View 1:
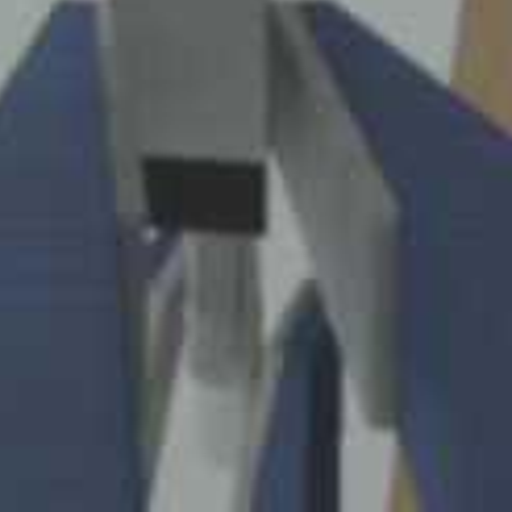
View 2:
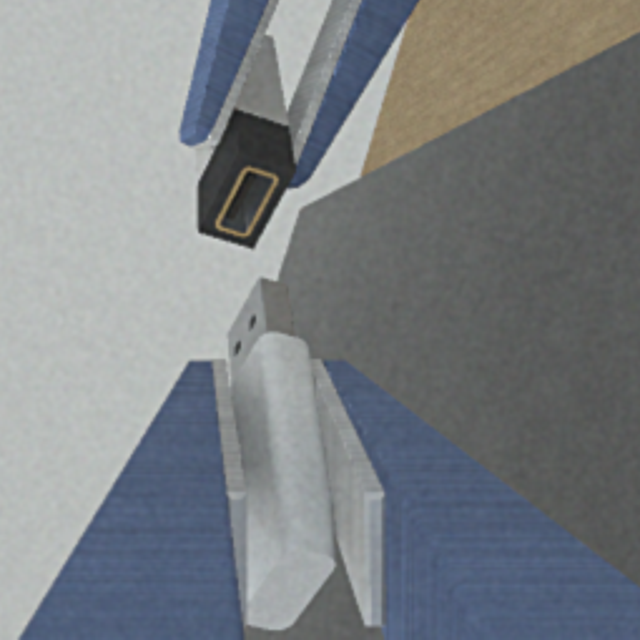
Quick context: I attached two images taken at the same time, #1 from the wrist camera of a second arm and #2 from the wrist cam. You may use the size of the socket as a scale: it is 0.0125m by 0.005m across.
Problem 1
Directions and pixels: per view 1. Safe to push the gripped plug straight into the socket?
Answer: Yes. It's lined up and straight, so slide it straight in.
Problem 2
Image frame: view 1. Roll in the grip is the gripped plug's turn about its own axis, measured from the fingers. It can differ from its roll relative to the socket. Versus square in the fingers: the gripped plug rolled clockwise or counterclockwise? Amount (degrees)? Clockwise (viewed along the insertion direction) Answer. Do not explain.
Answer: clockwise, 20.9°
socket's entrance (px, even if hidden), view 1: (207, 127)
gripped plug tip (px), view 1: (217, 247)
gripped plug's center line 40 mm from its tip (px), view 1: (231, 396)
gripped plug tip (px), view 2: (256, 309)
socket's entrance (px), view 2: (246, 202)
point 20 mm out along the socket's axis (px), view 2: (254, 287)
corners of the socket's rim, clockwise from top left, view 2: (247, 169), (275, 178), (245, 234), (218, 225)
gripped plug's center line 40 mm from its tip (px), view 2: (285, 578)
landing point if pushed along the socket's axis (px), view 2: (247, 202)
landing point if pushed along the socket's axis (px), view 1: (209, 127)
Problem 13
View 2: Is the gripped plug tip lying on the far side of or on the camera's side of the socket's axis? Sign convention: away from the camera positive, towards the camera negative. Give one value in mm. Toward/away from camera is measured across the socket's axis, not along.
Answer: 0
